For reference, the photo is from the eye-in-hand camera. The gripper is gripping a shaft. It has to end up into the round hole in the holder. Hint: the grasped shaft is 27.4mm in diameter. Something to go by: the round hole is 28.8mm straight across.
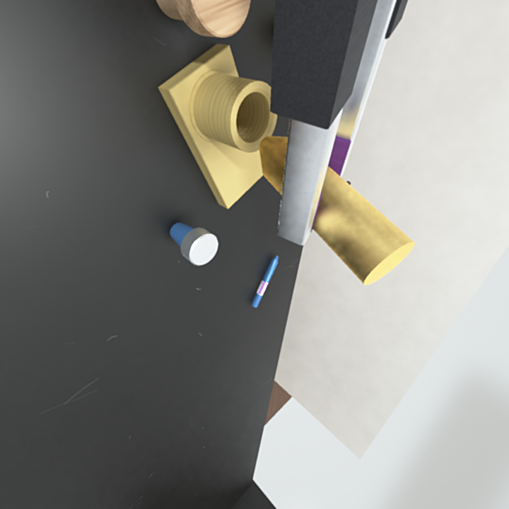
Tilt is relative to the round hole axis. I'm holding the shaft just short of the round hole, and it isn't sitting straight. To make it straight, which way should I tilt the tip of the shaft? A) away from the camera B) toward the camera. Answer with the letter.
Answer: B
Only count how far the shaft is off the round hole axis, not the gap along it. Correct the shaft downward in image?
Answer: No
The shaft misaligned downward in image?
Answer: Yes
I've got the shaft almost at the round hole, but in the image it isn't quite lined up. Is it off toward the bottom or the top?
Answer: bottom
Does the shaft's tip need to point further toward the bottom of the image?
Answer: Yes
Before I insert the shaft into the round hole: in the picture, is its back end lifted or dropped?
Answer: Dropped
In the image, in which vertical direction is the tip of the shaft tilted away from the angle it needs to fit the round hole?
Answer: Up
